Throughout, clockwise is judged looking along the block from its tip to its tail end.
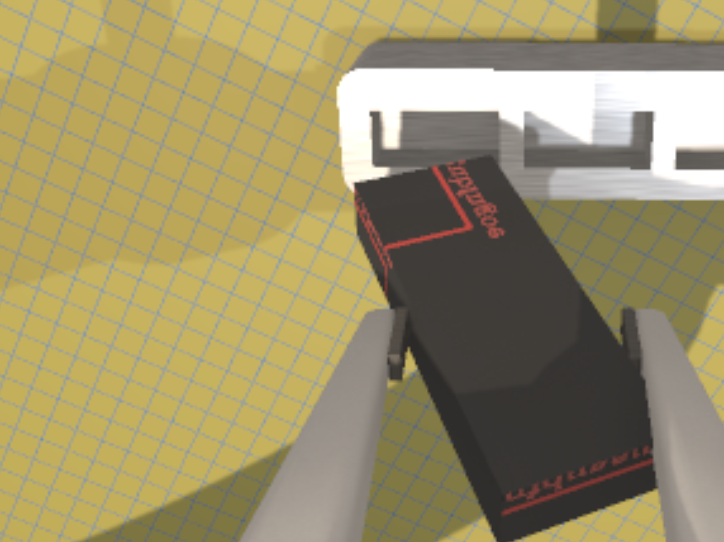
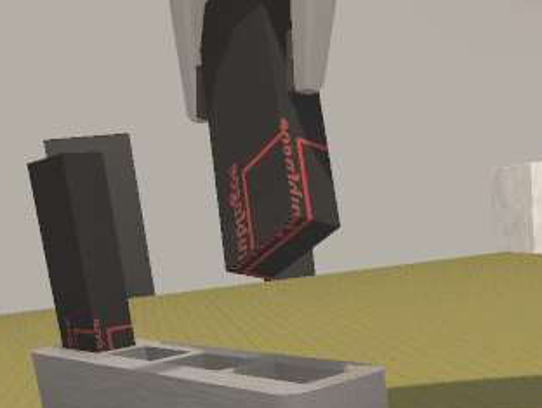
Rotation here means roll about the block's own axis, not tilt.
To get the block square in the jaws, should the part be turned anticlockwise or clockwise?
Clockwise
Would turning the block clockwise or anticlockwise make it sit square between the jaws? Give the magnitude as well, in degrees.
Clockwise, 4°
